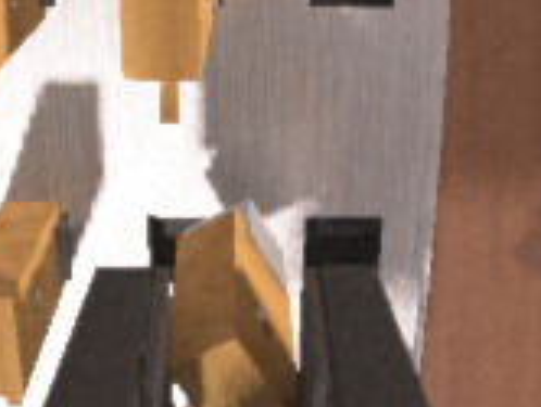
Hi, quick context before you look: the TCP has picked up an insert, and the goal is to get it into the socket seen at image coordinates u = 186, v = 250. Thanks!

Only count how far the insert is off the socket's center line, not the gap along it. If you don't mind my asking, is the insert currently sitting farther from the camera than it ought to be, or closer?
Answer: closer
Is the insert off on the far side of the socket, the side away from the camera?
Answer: No
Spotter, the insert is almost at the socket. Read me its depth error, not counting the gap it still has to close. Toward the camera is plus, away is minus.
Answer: +6 mm
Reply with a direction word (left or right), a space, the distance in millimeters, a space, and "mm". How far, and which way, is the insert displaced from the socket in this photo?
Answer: right 7 mm
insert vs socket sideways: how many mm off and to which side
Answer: 7 mm, right
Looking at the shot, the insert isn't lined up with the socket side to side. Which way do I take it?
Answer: Left
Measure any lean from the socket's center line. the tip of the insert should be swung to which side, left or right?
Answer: right
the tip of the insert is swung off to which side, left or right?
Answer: left
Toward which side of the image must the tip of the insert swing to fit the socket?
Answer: Right
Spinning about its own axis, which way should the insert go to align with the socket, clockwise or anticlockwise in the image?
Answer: It should go clockwise.
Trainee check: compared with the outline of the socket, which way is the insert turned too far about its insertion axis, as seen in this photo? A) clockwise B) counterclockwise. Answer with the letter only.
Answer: B
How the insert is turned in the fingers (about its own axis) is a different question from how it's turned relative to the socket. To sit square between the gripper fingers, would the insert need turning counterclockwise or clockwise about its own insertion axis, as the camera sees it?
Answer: Clockwise
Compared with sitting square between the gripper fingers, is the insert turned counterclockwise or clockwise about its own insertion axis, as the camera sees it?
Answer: Counterclockwise
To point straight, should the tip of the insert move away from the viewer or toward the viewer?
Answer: away
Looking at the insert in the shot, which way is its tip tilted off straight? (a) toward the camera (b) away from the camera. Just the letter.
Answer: a
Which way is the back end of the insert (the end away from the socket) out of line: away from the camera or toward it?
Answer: Away from the camera
